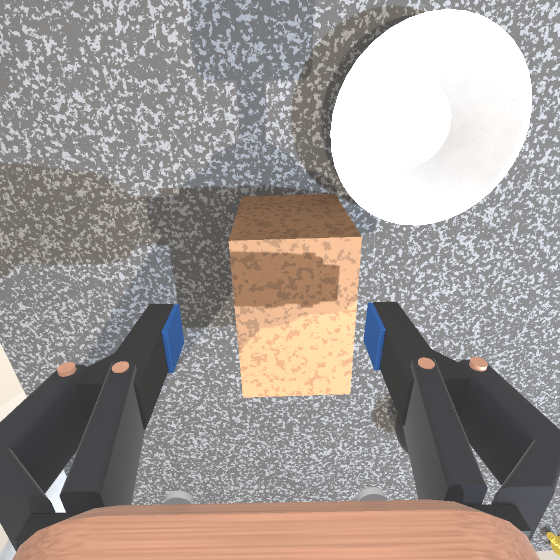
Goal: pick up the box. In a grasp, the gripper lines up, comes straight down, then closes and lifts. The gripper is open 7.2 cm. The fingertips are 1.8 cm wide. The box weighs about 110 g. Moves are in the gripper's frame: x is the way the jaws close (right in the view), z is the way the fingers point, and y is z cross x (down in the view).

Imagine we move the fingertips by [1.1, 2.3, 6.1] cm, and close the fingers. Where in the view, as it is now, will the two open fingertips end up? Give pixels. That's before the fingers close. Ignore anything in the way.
[230, 298] and [357, 297]

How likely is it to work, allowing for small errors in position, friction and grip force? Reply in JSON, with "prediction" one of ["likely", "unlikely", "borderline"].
{"prediction": "likely"}
